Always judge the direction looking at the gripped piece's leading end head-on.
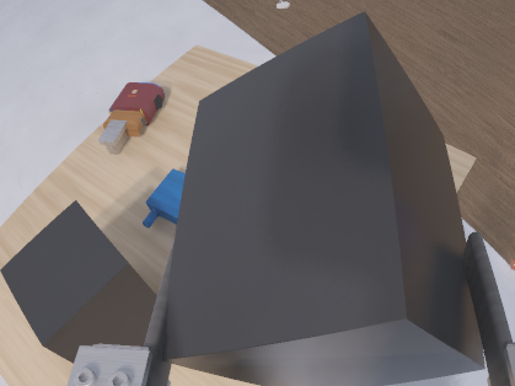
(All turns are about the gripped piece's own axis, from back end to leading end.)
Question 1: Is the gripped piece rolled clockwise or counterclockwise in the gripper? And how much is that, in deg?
30° clockwise
